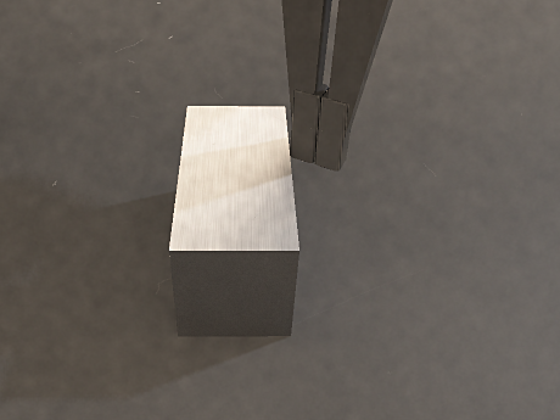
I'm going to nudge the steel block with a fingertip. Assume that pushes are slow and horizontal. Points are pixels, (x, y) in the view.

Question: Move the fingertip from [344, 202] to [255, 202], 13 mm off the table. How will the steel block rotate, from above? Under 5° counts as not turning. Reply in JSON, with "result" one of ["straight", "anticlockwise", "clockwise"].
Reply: {"result": "anticlockwise"}
